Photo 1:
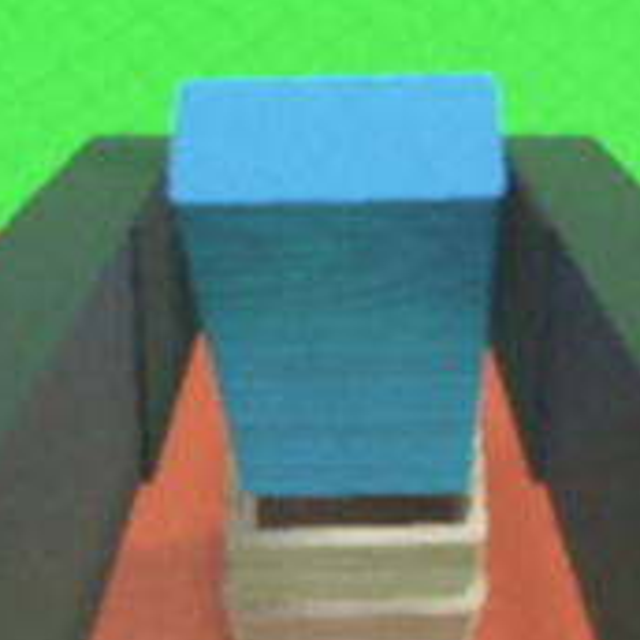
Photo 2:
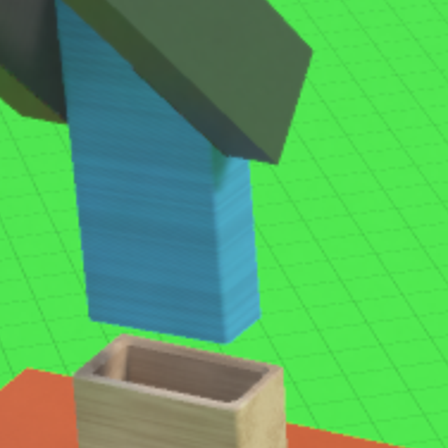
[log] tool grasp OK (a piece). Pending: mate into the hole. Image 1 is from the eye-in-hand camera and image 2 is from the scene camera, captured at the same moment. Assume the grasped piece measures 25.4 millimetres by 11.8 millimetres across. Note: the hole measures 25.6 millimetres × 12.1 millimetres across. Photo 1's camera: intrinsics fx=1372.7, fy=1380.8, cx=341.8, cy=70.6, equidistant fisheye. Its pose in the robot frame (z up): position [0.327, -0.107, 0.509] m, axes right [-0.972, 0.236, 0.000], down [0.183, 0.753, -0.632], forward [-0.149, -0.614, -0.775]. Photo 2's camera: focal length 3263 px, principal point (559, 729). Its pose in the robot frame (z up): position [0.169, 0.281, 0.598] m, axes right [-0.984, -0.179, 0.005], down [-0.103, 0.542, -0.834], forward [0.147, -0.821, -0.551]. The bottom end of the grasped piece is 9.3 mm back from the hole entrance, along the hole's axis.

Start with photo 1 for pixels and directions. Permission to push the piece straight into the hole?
Not yet. Swing the piece's top 2° right, pivoting on its tip. Then slide it straight in.
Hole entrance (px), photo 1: (354, 477)
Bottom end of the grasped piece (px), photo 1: (356, 446)
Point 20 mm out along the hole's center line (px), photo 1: (356, 405)
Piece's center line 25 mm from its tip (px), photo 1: (348, 338)
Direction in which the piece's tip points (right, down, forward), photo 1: [0.04, 0.64, 0.77]
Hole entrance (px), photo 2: (177, 370)
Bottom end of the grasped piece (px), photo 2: (174, 317)
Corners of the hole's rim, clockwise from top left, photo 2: (88, 371), (126, 339), (266, 368), (231, 401)
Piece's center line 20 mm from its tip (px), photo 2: (164, 199)
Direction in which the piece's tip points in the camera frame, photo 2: [0.02, 0.85, 0.53]
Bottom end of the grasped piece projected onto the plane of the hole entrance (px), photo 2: (178, 370)
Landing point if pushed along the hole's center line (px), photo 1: (355, 477)
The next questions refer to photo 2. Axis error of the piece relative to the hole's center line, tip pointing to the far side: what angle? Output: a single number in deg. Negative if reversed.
-2
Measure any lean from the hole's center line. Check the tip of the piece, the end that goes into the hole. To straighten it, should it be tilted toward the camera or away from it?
Away from it
